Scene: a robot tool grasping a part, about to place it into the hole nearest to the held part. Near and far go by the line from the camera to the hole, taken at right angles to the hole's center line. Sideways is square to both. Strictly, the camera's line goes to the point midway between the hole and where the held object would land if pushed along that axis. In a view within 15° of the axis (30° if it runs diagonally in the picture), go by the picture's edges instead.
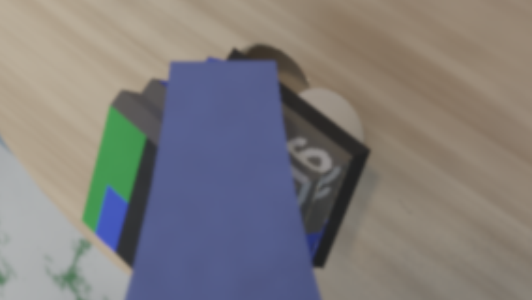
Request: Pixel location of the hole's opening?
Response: (270, 93)

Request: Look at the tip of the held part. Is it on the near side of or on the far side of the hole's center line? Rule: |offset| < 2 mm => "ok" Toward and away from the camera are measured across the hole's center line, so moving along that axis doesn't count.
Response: Near side

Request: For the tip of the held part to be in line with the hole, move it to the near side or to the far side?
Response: Far side

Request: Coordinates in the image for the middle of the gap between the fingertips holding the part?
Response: (222, 169)

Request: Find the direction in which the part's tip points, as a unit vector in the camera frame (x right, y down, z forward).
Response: [0.67, -0.20, 0.71]

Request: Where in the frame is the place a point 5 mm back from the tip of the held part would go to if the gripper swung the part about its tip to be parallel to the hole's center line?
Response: (306, 146)

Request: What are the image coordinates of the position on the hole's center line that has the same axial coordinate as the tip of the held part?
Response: (266, 96)

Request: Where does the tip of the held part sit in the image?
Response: (328, 131)

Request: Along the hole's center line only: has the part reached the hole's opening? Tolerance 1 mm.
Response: Yes

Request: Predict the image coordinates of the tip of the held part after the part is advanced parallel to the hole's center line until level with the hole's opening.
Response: (332, 128)
